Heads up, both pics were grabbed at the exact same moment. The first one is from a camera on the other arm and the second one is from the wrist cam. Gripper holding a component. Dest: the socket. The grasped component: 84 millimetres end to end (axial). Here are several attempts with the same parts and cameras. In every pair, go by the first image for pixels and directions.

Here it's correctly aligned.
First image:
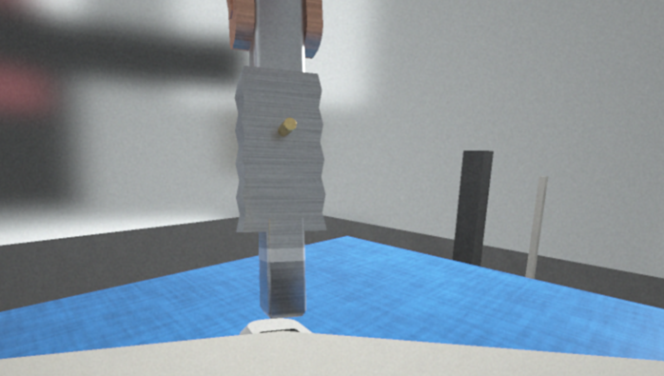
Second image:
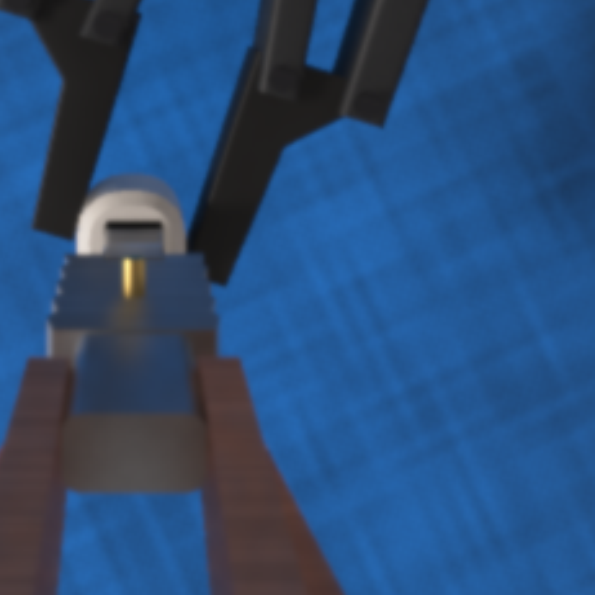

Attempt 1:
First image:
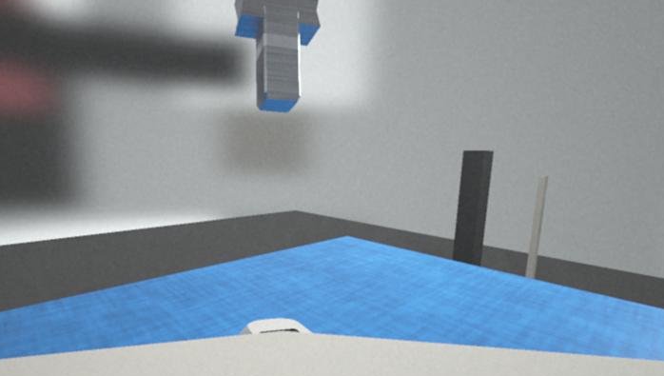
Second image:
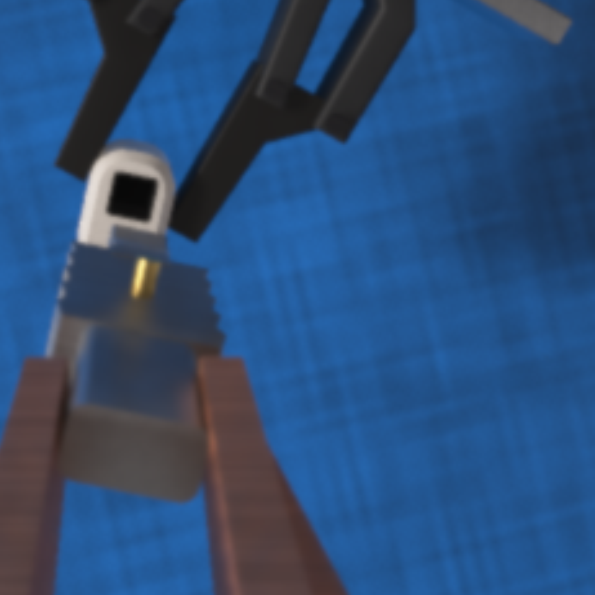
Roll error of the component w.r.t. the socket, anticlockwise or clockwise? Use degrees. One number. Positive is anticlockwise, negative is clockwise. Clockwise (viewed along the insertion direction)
0
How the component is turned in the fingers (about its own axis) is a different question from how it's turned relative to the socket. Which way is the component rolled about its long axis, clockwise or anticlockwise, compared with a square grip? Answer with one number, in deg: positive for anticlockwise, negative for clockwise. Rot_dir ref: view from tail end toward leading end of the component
-12
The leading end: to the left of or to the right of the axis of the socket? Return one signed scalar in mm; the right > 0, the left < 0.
0.0
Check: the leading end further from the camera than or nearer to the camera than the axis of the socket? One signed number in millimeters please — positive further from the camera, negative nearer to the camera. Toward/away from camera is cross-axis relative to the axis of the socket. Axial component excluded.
0.0
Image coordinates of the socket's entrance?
[283, 335]

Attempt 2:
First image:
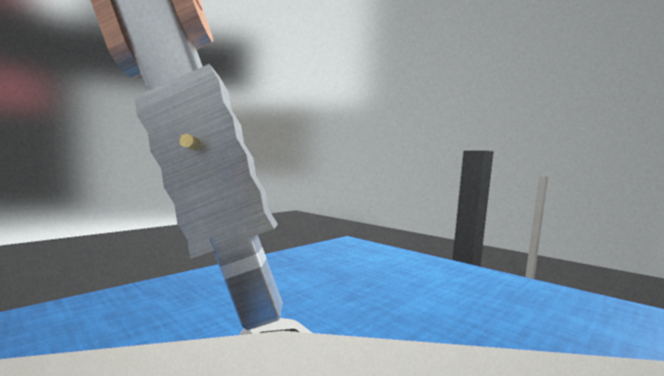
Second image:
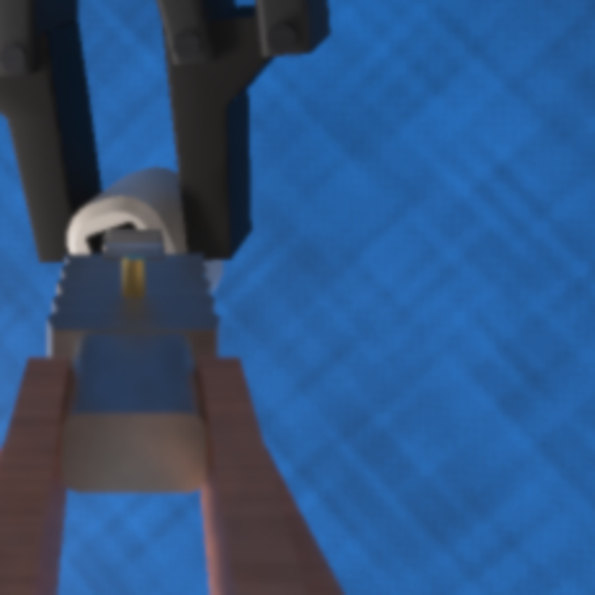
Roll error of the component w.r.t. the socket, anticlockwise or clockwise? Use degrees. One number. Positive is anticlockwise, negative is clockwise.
-23
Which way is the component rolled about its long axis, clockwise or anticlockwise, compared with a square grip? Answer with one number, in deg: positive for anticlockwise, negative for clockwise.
0
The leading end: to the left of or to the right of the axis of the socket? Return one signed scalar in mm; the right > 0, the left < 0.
-4.2
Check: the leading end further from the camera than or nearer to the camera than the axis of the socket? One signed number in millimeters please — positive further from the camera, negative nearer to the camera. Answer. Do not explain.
-1.2
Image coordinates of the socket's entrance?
[283, 335]

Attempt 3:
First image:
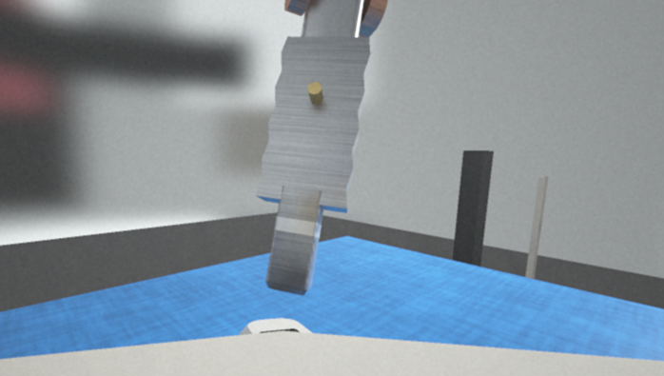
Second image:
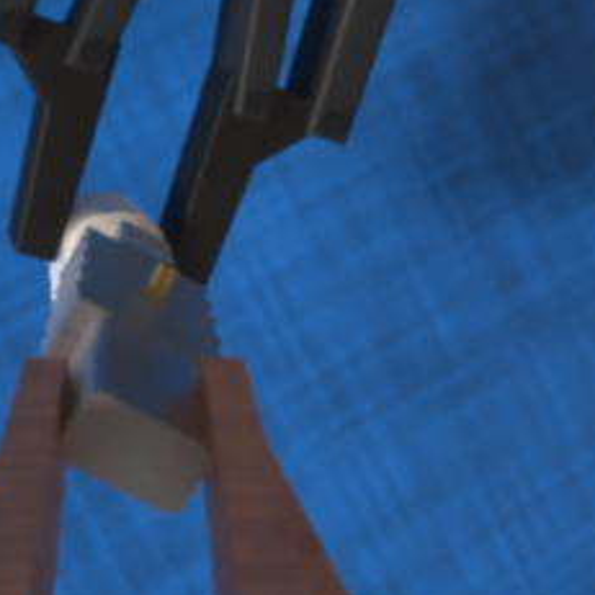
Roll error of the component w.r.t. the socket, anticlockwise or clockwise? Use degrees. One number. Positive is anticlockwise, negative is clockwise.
-29
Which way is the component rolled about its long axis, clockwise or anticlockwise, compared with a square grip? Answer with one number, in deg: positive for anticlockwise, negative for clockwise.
-29
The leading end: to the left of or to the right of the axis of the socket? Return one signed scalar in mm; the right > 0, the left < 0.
1.5
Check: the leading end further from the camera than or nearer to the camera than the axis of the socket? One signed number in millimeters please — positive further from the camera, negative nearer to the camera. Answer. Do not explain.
-4.9
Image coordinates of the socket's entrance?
[283, 335]

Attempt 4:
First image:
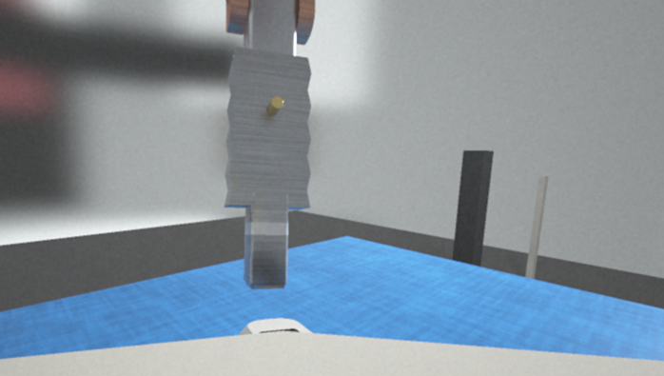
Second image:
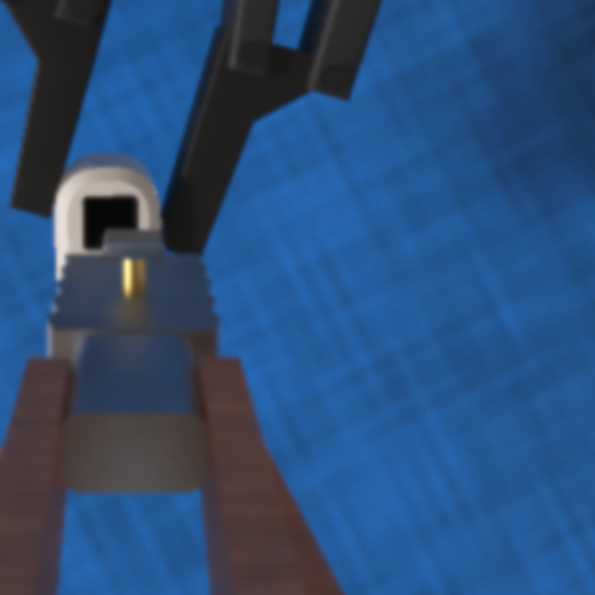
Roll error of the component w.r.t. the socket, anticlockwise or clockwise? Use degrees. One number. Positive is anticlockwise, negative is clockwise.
-1
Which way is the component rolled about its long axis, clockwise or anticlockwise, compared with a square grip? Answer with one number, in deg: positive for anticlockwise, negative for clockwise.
0
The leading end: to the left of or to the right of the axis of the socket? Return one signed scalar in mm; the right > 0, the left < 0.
-4.2
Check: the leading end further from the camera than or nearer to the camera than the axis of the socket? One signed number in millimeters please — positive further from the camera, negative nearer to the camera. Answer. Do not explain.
2.1
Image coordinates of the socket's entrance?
[283, 335]
